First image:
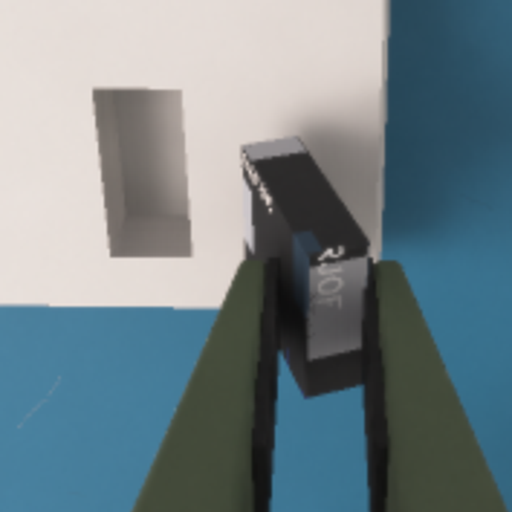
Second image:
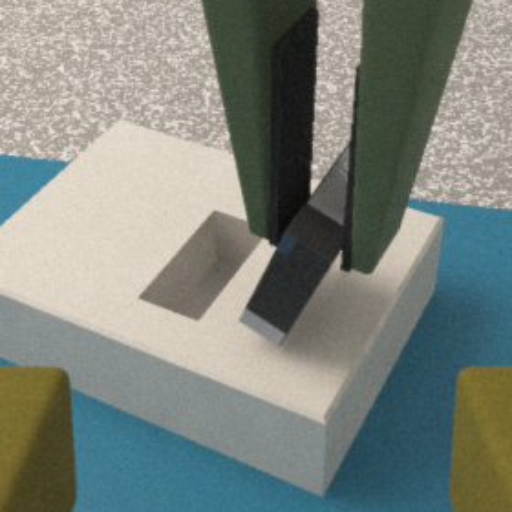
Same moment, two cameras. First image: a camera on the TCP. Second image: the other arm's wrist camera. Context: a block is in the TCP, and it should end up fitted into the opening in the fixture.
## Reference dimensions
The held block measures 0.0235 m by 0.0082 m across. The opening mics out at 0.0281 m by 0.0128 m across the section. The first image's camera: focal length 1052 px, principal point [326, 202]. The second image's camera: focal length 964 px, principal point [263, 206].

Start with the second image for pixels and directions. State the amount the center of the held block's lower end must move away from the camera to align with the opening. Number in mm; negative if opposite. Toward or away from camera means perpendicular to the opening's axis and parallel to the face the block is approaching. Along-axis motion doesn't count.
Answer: 12
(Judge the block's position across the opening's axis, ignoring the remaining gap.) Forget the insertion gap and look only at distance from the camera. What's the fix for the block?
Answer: Move it away from the camera.
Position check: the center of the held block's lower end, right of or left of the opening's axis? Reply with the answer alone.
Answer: right
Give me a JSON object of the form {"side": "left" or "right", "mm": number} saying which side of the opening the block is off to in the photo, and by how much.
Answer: {"side": "right", "mm": 15}
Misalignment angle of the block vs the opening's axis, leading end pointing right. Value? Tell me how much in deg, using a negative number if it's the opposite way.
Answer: -16
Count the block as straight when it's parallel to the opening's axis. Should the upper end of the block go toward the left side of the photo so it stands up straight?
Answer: Yes
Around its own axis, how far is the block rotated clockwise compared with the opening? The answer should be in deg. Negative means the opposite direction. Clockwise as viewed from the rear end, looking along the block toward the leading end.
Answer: 0
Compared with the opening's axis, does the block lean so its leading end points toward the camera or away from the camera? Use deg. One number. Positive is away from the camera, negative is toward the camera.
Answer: 15
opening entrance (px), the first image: [144, 176]
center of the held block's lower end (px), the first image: [269, 208]
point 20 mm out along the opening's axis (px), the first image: [119, 245]
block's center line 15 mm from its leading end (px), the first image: [303, 266]
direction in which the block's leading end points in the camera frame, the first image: [-0.34, -0.52, 0.78]
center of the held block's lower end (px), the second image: [289, 287]
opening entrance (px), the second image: [206, 262]
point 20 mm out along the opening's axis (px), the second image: [201, 178]
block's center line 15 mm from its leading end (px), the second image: [315, 242]
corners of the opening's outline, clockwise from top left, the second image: [214, 209], [270, 228], [198, 321], [137, 298]
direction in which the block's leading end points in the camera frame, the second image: [-0.27, 0.57, 0.78]
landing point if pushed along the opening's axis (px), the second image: [289, 304]
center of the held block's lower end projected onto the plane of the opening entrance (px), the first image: [271, 195]
